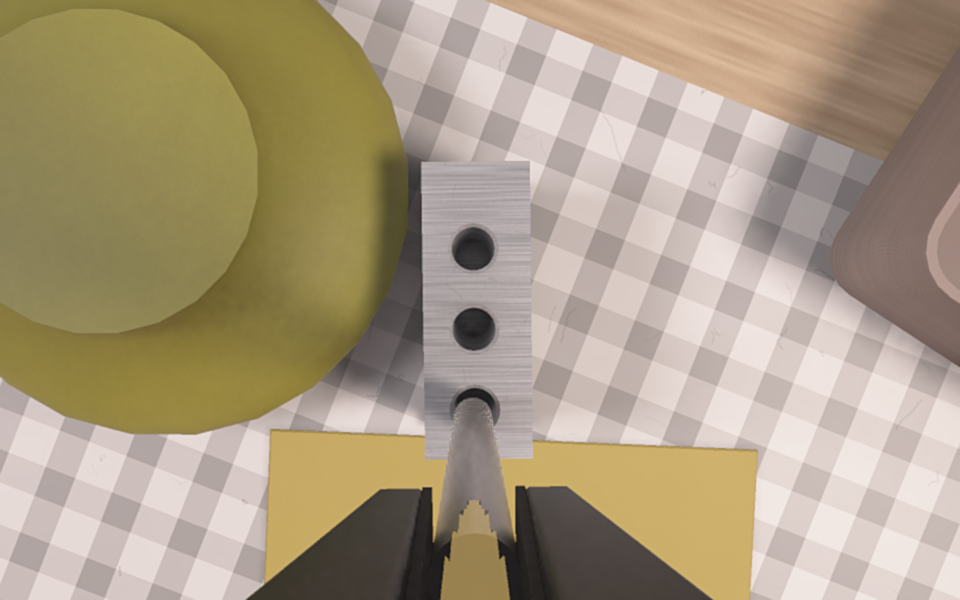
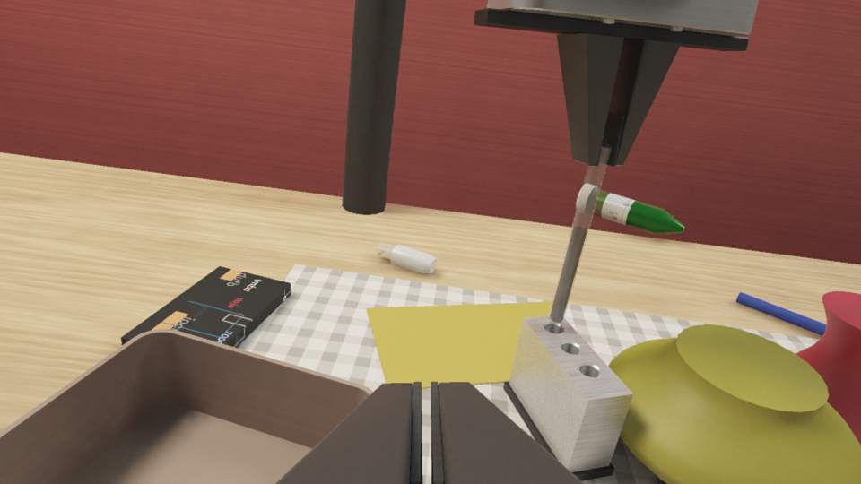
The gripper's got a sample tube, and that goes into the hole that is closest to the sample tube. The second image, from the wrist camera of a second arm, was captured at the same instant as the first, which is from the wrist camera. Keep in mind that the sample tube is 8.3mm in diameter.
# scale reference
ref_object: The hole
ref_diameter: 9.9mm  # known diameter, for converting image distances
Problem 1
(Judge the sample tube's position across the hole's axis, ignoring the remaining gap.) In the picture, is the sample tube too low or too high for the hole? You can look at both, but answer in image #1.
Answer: It's too low in the picture.

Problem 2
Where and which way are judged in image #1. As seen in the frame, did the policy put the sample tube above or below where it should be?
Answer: Below

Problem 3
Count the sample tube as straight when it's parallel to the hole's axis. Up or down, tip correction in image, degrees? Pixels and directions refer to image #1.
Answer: Up 1.7°
